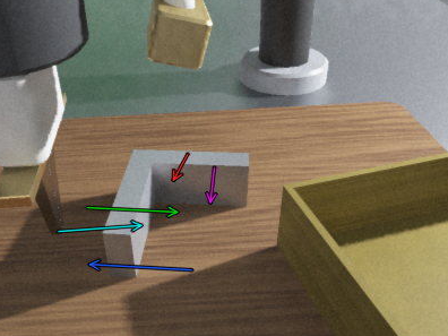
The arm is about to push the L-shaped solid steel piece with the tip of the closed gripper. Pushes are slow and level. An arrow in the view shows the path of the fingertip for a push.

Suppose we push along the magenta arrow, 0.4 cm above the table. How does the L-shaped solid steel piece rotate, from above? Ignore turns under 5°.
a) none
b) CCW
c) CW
c
